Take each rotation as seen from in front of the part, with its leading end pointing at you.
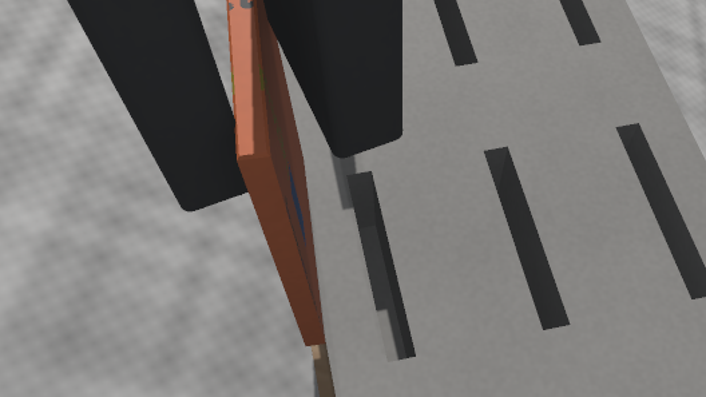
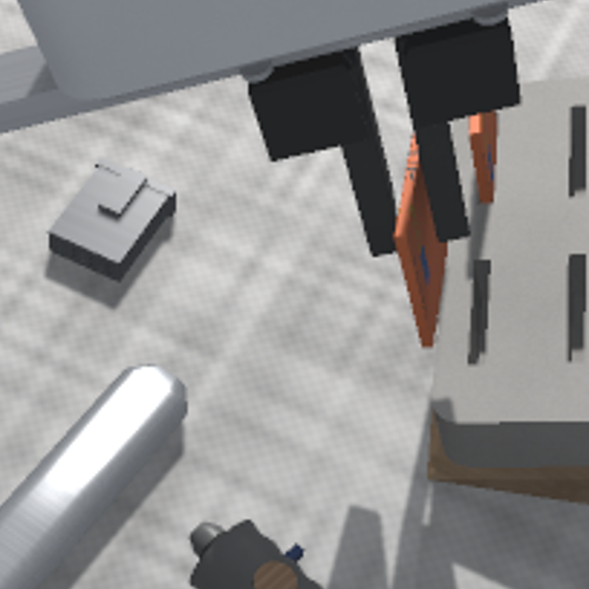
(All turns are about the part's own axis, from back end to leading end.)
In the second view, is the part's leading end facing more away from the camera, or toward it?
Away
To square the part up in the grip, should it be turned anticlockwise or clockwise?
Clockwise
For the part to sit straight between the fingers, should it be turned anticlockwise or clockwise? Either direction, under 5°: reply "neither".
Clockwise
